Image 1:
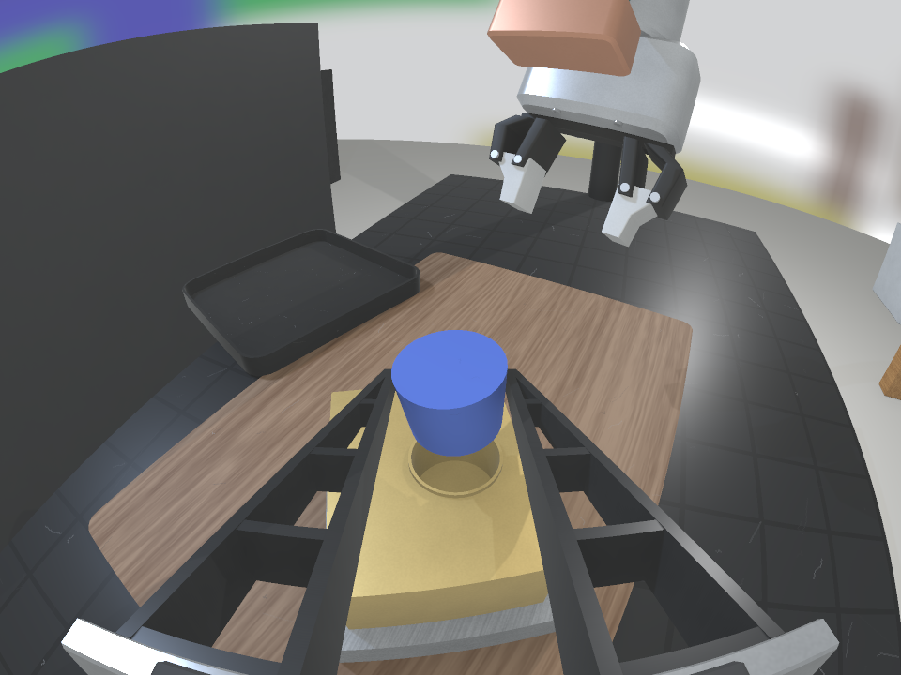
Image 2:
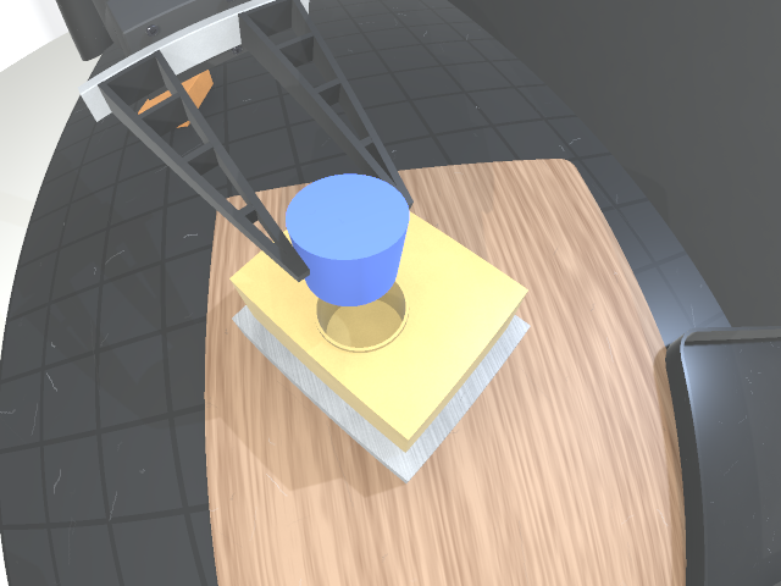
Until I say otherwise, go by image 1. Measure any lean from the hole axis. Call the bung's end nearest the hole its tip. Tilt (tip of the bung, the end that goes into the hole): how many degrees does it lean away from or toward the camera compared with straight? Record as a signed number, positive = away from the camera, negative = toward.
3°
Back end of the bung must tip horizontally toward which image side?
Right
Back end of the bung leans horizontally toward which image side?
Left
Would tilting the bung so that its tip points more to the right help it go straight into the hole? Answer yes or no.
no
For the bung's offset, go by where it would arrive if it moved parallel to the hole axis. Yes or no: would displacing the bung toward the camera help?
No
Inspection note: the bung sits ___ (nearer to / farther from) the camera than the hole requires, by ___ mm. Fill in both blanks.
Nearer to, 3 mm
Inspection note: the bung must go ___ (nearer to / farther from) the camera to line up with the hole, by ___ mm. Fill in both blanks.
Farther from, 3 mm
